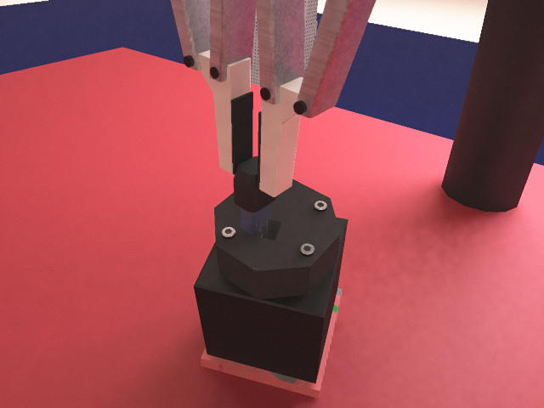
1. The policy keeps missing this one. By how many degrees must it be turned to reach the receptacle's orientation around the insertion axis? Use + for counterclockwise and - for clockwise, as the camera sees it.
26°
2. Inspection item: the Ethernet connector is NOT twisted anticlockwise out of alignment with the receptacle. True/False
True
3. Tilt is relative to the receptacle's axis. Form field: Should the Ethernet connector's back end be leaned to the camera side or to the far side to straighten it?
The back end should be leaned 7° to the camera side.
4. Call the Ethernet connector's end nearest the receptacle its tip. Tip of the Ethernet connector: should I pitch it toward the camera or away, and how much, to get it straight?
Away, 7°
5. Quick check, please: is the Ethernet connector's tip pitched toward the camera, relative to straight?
Yes
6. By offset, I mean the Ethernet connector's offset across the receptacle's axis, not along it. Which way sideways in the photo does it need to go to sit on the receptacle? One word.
right
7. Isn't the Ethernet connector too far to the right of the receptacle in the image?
No
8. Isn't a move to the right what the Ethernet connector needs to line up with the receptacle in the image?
Yes
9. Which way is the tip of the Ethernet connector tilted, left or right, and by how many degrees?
Left, 2 degrees
